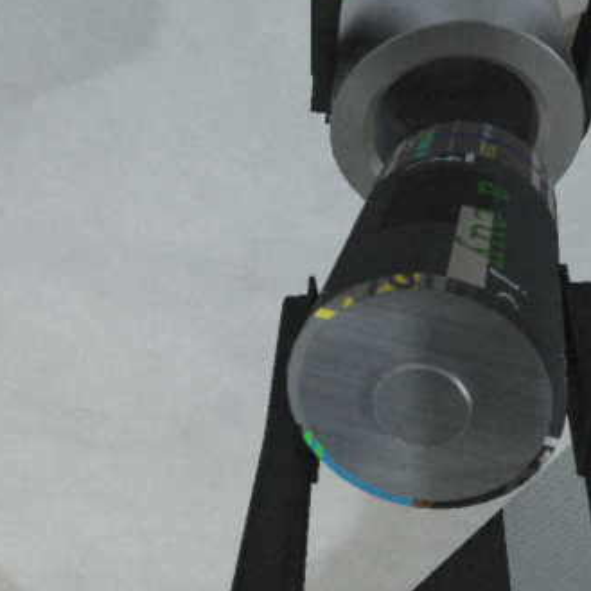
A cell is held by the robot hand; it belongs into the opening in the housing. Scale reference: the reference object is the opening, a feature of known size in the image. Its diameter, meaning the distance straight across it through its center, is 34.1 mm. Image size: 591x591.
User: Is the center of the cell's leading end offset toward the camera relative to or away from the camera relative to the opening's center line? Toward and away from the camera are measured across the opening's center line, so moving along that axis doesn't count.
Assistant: Toward
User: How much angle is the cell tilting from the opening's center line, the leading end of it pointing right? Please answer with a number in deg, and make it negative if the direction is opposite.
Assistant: 6
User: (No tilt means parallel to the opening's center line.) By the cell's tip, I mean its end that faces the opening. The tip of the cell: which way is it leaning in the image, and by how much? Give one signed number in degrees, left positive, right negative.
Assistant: -6°
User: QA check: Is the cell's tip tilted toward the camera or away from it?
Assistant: The tip is tilted 21° away from the camera.
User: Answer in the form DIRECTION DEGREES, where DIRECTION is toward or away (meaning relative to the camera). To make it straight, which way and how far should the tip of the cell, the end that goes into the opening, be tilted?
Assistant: toward 21
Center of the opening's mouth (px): (455, 136)
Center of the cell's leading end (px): (462, 210)
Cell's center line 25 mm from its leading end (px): (450, 269)
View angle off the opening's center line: 37°
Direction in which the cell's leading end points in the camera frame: [0.18, -0.46, 0.87]
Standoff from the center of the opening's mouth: 24.7 mm
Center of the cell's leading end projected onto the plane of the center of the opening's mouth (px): (456, 127)
